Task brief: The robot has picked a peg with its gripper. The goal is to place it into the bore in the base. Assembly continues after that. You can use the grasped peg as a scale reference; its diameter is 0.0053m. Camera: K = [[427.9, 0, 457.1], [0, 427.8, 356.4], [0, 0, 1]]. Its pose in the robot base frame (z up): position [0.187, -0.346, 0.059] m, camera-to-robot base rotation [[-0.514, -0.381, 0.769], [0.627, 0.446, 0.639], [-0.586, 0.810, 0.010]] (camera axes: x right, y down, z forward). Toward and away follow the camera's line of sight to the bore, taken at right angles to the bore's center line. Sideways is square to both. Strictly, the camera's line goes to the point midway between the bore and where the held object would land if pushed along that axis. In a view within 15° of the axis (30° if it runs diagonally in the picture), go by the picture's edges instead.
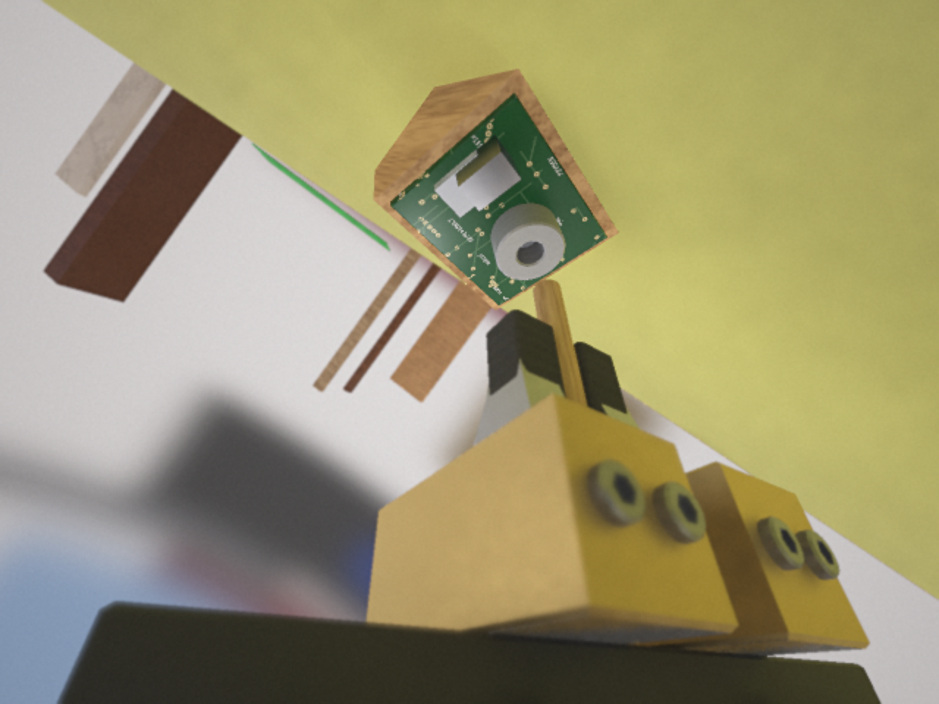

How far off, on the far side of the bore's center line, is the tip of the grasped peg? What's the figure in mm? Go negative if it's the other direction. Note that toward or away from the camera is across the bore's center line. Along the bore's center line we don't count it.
1
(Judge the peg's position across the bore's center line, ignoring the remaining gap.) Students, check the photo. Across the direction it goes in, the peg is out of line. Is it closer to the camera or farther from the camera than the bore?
Farther
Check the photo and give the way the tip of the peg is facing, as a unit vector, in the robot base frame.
[0.78, 0.05, -0.63]
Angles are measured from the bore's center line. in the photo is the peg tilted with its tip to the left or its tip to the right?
right
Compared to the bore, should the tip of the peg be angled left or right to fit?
Left.
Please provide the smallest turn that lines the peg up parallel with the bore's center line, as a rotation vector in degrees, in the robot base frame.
[-2, -5, -3]
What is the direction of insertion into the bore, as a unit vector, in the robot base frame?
[0.83, 0.00, -0.56]
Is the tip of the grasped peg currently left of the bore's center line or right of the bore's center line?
right
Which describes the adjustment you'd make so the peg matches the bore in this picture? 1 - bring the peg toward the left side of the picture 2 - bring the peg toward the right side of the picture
1
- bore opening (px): (530, 254)
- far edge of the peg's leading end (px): (549, 296)
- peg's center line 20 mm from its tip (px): (562, 372)
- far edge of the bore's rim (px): (534, 264)
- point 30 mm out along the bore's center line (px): (570, 368)
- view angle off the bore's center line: 40 deg
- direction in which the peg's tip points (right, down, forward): [0.00, -0.78, 0.63]
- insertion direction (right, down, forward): [-0.10, -0.77, 0.63]
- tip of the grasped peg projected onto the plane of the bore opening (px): (535, 256)
